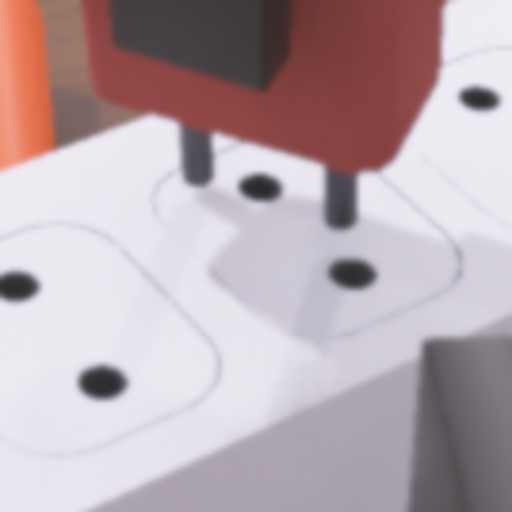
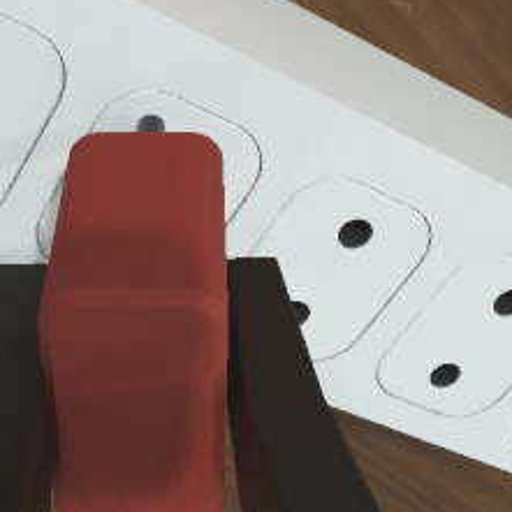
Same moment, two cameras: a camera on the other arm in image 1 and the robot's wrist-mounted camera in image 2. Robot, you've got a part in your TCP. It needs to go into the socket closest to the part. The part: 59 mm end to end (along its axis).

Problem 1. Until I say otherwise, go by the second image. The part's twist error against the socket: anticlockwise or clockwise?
The twist error is anticlockwise.

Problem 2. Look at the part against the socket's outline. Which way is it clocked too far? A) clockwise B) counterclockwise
B

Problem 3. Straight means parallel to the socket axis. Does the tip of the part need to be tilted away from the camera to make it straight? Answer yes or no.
no

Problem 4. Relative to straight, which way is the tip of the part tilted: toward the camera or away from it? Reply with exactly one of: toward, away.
away

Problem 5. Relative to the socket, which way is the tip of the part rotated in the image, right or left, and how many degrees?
Right, 9 degrees

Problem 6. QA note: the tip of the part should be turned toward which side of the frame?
Left

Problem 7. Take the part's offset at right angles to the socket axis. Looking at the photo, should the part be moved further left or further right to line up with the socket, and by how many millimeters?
Further left, 1.4 mm

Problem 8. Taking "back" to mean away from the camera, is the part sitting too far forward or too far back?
too far forward

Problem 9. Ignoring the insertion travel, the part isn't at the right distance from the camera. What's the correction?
Move it farther from the camera.
